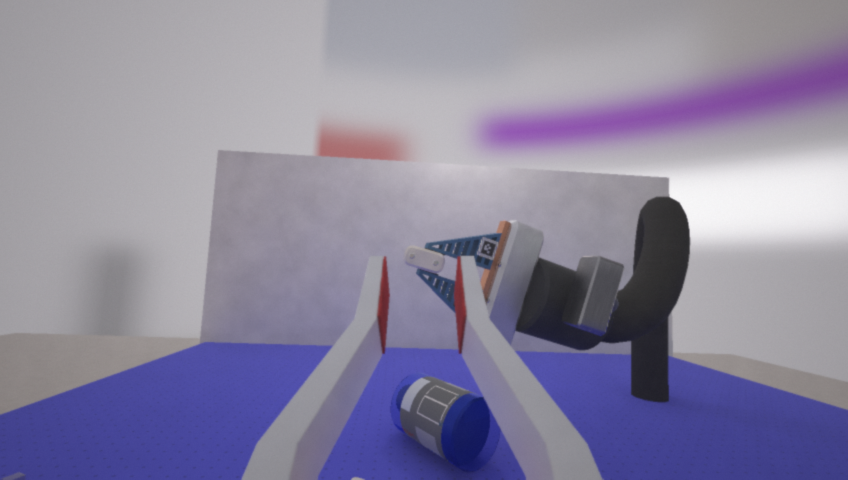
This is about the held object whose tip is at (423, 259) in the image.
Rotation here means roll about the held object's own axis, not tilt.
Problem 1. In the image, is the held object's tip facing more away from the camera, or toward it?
toward
